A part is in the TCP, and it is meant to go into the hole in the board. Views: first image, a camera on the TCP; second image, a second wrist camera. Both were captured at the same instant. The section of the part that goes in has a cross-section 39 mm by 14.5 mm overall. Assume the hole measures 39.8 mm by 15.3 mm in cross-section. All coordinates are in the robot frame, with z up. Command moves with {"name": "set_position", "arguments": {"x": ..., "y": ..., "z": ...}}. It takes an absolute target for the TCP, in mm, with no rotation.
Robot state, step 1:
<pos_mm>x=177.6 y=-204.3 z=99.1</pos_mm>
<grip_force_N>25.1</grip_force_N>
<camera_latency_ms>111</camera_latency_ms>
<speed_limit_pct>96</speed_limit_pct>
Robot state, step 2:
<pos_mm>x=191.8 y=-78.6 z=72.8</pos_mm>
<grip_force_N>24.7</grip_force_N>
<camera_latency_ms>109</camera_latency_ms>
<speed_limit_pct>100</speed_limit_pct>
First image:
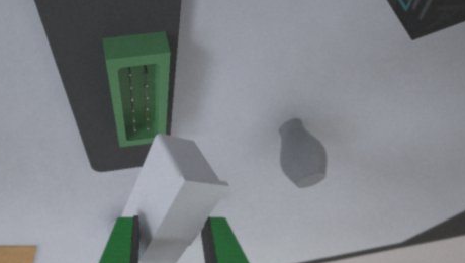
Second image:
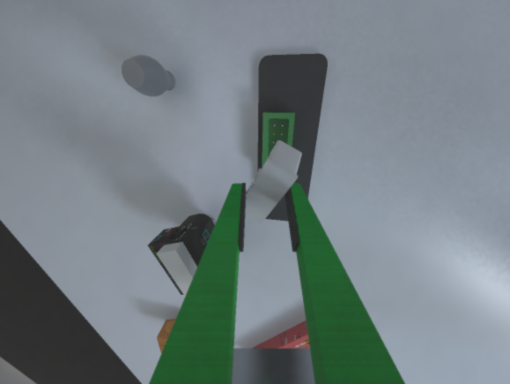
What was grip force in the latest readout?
24.7 N
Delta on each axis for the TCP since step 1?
x=14.2 y=125.7 z=-26.3
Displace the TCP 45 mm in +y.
{"name": "set_position", "arguments": {"x": 191.8, "y": -33.6, "z": 72.8}}
